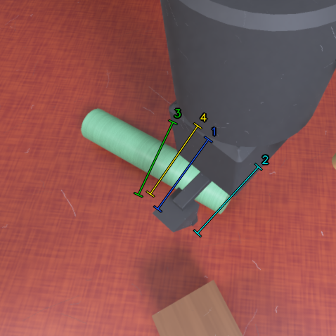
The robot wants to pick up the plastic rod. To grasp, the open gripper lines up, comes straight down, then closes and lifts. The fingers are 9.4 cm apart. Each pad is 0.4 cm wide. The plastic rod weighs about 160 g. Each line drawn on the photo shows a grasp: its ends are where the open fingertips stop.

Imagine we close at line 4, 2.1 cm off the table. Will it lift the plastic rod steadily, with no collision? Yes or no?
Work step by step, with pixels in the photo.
Open fingertips: (150, 194) and (197, 125)
Way in: clear.
The fingers overlap it by 1.6 cm from their tips.
Width at the pads: 3.6 cm
Once gripped, the pads press on it about 10° from head-on.
Weight: about 160 g
Center of mass: (157, 158), 1.7 cm horizontally from the middle of where it's gripped
The pads can hold that.
Answer: Yes
